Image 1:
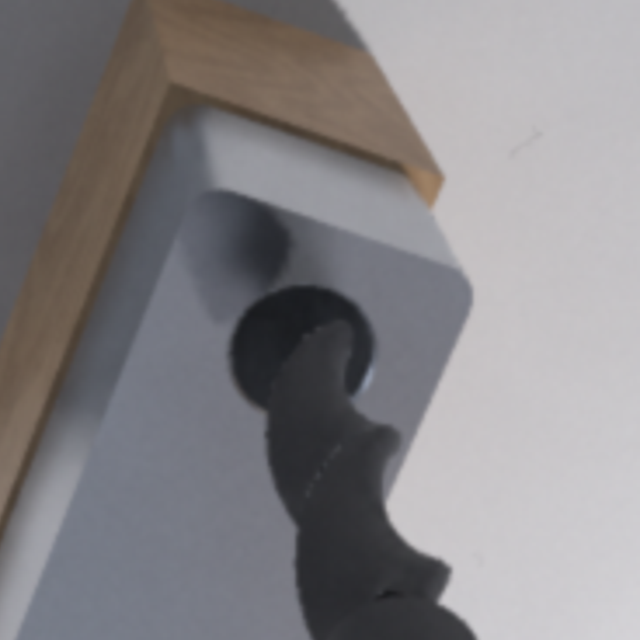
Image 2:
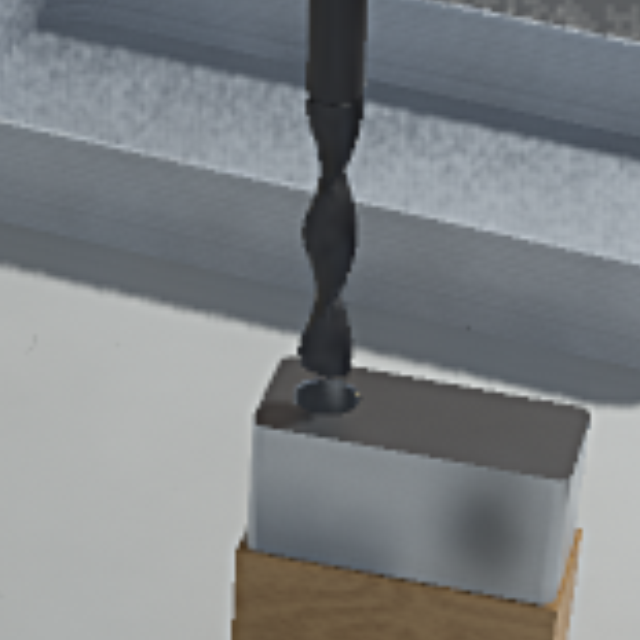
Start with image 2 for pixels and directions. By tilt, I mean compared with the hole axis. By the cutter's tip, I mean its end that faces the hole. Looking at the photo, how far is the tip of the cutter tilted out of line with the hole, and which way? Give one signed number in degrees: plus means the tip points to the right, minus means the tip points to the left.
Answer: 2°
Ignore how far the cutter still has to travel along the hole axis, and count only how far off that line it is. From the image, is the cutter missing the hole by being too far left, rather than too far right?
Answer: Yes
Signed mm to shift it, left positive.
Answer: -0.9 mm
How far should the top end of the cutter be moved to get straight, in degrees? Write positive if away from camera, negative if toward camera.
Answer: +2°
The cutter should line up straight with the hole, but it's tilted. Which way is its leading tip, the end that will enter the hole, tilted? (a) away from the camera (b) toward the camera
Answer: a
